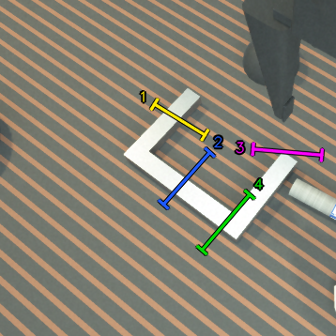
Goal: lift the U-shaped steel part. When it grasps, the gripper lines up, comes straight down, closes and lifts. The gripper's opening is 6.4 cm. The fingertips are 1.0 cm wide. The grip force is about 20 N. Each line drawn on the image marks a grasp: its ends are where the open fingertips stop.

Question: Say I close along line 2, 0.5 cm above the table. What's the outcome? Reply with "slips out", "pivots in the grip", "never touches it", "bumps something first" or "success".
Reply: success
